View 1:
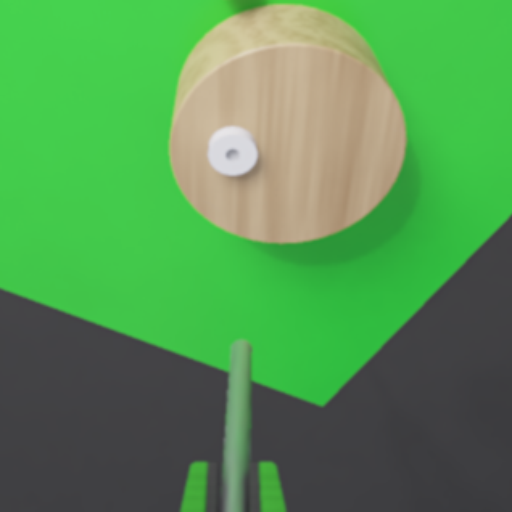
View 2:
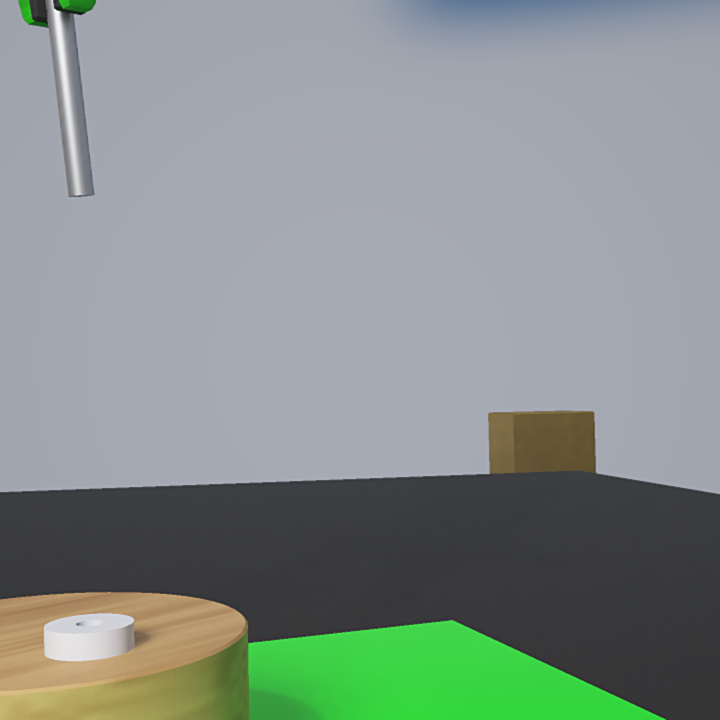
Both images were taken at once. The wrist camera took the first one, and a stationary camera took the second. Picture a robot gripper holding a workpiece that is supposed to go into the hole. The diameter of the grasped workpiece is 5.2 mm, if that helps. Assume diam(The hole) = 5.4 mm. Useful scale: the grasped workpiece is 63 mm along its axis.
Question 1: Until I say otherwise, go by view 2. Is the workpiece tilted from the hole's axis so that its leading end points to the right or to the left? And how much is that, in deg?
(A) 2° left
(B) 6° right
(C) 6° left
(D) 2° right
B

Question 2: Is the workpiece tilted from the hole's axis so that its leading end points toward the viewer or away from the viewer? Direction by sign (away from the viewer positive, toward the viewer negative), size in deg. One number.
8

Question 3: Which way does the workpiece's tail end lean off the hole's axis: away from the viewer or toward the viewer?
toward

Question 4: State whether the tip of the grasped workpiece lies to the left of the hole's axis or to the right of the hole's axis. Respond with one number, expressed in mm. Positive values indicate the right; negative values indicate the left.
-1

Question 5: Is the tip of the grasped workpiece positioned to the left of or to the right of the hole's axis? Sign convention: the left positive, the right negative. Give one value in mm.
1
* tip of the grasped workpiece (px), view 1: (241, 348)
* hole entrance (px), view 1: (232, 155)
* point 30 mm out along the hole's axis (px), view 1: (233, 206)
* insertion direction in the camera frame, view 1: [-0.01, -0.50, 0.86]
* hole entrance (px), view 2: (89, 623)
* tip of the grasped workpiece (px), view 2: (81, 195)
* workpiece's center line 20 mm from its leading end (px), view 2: (69, 95)
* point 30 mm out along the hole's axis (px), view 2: (88, 472)
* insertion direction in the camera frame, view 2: [0.02, 1.00, -0.04]
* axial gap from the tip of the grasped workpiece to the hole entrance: 86 mm
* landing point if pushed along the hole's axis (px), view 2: (85, 622)
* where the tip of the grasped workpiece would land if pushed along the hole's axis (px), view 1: (237, 155)

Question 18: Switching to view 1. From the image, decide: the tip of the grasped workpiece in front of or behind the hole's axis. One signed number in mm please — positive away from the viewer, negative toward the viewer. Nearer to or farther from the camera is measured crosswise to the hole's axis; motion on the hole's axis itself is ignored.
0
